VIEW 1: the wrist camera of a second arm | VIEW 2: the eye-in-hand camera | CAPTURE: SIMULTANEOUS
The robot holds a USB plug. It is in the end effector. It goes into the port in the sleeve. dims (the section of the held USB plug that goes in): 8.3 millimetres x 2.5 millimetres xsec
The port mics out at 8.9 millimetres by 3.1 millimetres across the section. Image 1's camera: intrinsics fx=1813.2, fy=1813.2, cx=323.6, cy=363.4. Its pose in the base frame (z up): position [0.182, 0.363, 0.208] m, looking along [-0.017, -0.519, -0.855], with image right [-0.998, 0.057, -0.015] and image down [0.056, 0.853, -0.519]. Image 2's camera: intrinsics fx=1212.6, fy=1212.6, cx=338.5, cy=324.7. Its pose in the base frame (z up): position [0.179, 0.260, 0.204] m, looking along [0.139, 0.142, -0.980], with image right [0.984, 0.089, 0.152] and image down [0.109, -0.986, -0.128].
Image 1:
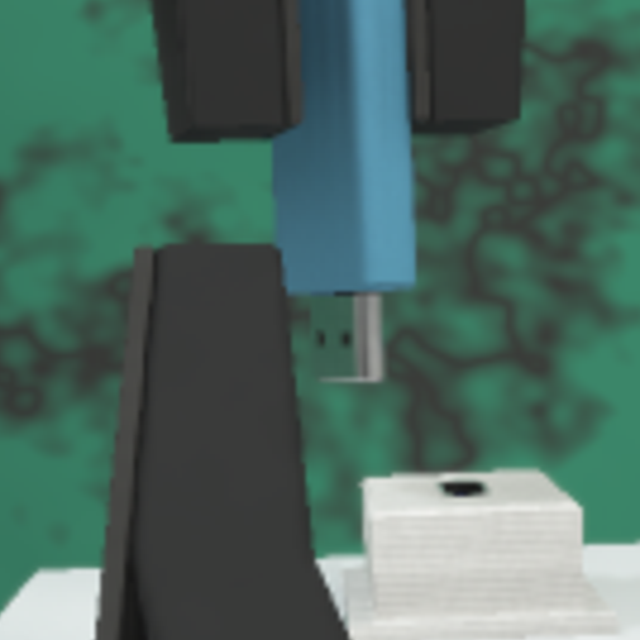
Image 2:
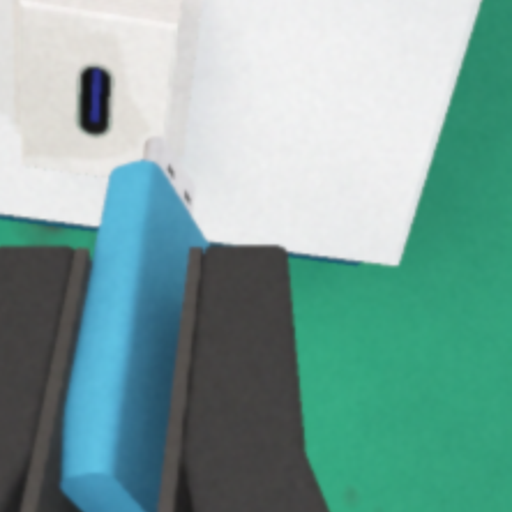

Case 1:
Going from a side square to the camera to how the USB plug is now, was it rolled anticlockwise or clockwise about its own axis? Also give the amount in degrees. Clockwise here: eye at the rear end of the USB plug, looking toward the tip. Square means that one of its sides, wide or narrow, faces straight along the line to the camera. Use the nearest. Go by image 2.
32° anticlockwise
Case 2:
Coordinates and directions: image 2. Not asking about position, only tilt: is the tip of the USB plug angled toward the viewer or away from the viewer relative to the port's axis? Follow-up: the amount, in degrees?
1° toward
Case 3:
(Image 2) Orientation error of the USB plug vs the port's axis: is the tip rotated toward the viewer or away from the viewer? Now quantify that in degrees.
1° toward
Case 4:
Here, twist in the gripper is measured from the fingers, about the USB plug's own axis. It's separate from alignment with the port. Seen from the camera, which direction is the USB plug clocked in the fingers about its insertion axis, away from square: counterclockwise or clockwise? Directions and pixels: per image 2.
counterclockwise
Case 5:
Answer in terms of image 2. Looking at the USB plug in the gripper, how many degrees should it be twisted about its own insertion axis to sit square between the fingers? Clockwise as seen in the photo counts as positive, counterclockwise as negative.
20°
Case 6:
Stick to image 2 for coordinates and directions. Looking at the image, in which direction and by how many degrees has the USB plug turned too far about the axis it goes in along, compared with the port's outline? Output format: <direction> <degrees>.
counterclockwise 31
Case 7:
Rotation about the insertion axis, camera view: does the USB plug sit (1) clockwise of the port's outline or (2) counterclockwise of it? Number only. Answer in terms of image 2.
2
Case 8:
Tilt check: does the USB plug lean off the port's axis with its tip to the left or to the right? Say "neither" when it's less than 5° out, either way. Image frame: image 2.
neither
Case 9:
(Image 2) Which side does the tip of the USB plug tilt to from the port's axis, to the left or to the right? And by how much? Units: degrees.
0°
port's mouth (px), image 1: (463, 488)
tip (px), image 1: (348, 381)
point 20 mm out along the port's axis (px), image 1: (453, 234)
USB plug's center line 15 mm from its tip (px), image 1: (340, 189)
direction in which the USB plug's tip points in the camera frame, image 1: [0.04, 1.00, 0.04]
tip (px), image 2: (170, 165)
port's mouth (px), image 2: (94, 101)
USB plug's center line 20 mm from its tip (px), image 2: (149, 314)
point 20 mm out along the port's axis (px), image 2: (66, 233)
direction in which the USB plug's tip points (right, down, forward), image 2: [0.00, -0.75, 0.66]
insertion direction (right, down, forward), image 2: [0.00, -0.74, 0.68]
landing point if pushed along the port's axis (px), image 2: (178, 110)
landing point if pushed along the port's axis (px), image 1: (353, 494)
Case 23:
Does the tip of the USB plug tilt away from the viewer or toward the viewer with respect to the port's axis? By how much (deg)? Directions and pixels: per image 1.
1° toward
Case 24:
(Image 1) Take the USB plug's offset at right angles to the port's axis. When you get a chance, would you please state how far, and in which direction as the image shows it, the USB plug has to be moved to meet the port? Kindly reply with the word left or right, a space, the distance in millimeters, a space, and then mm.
right 8.6 mm
